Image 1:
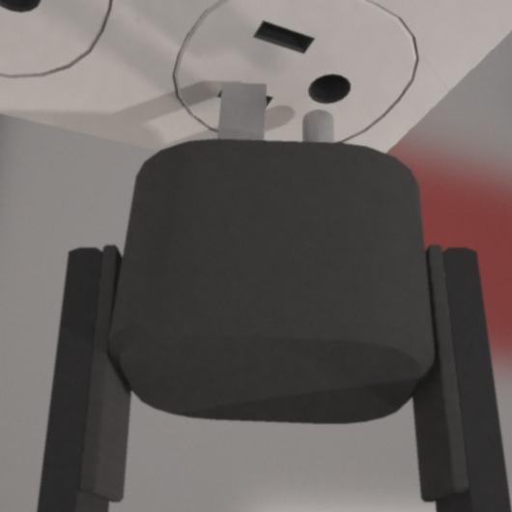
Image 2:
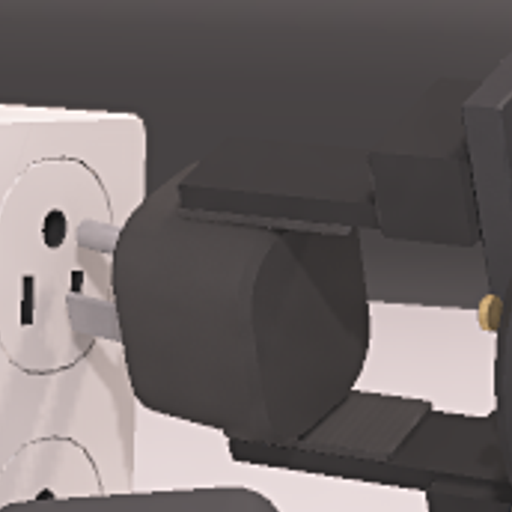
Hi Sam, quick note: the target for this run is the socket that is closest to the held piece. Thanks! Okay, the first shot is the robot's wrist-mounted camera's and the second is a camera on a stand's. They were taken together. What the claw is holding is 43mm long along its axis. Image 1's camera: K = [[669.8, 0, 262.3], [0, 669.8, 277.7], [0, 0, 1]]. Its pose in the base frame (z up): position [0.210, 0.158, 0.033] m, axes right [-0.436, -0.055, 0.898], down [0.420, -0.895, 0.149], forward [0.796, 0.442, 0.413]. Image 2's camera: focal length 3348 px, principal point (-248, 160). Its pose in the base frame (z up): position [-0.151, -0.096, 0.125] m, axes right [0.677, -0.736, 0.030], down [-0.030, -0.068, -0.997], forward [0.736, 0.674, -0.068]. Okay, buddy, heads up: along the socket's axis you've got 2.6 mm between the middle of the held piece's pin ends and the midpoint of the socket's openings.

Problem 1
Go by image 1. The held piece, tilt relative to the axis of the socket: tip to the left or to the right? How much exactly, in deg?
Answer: right, 5 deg

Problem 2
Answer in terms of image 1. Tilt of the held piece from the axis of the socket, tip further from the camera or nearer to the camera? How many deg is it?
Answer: further, 3 deg

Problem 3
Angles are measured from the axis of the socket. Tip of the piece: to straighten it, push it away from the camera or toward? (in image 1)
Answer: Toward

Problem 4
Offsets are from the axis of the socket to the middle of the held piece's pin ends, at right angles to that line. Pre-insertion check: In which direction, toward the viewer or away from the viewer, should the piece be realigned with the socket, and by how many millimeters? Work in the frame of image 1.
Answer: Toward the viewer, 5.0 mm

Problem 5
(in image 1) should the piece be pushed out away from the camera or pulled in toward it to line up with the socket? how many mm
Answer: pulled in toward the camera, 5.0 mm

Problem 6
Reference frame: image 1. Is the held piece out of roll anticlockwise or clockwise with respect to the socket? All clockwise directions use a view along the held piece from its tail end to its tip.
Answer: anticlockwise

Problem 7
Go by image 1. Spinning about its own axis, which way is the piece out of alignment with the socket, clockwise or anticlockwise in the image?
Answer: It's out anticlockwise.
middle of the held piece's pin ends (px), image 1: (279, 117)
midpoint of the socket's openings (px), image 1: (295, 78)
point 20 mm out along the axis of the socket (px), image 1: (306, 193)
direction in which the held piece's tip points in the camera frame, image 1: [0.04, -0.87, 0.49]
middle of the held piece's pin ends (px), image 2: (88, 264)
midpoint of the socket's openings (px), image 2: (53, 265)
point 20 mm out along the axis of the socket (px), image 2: (155, 277)
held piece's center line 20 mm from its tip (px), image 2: (189, 289)
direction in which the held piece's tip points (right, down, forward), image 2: [-0.73, -0.18, 0.67]
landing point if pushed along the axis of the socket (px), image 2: (75, 262)
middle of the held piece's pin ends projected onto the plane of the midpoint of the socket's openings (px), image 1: (278, 103)

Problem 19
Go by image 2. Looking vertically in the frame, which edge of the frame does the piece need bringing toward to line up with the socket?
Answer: The bottom edge

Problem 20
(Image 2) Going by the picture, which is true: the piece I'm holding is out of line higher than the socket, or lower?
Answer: higher
